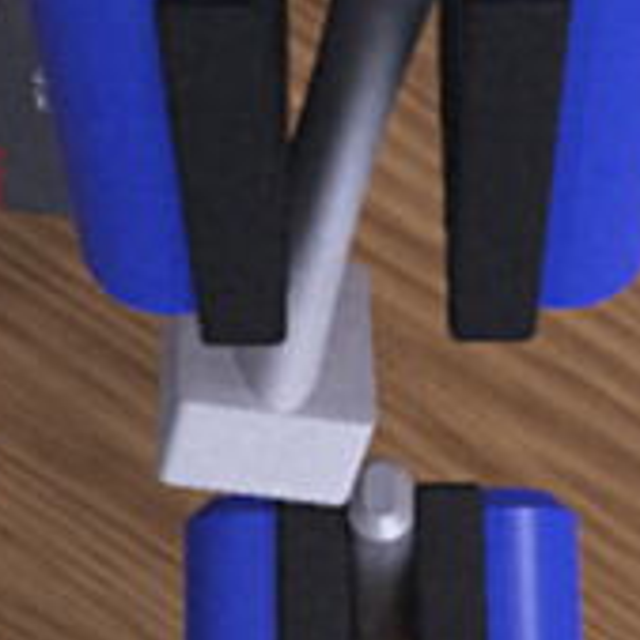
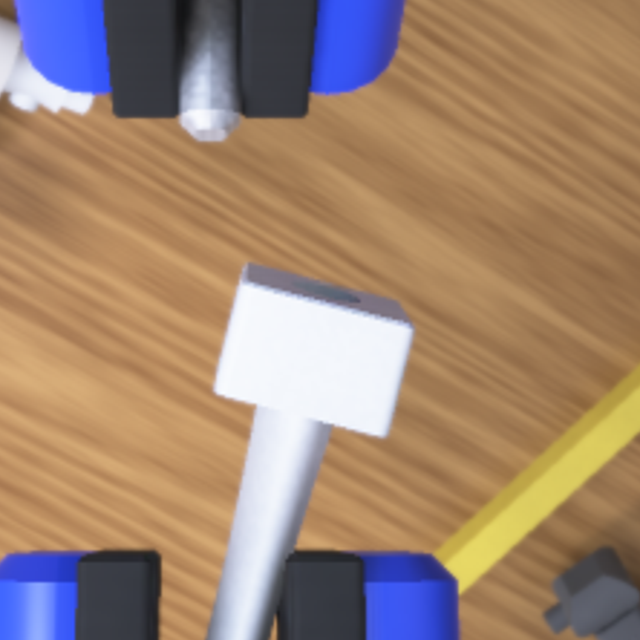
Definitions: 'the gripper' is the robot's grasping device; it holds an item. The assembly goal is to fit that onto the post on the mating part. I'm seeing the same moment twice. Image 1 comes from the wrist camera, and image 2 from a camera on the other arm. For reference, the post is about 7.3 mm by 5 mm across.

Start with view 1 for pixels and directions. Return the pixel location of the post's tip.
(380, 490)

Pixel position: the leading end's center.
(251, 412)

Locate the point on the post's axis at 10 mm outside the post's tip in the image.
(379, 431)

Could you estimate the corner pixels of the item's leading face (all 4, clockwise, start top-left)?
(160, 321), (339, 345), (347, 508), (155, 484)

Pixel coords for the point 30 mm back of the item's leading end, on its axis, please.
(346, 102)

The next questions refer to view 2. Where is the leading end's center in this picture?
(325, 291)

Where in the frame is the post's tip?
(210, 135)

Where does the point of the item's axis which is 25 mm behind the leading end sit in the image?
(248, 593)

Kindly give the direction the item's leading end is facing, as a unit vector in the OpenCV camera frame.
[0.25, -0.97, 0.01]

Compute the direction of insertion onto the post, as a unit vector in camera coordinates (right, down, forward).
[0.00, -0.96, 0.27]

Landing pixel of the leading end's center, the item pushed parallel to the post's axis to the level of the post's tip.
(323, 135)

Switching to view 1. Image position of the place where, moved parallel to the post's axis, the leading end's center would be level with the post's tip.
(260, 488)

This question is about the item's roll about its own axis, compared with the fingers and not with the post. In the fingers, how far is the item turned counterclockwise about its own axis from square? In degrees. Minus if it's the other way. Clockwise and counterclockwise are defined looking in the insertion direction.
+2

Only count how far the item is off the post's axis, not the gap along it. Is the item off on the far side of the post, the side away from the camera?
Yes

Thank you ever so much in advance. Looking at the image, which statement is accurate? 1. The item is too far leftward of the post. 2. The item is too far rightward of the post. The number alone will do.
1

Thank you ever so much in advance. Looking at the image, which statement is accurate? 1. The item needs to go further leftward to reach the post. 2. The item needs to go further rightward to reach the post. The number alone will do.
2

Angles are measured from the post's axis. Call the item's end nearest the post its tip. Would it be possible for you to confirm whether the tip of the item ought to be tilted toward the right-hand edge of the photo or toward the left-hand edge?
It ought to be tilted toward the right-hand edge.

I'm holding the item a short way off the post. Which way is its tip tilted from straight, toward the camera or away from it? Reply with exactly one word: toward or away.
toward

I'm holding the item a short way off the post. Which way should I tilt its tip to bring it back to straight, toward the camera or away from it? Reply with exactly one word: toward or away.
away

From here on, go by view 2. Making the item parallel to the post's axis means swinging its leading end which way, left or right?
left

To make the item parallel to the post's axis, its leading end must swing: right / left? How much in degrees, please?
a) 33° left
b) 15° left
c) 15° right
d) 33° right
b
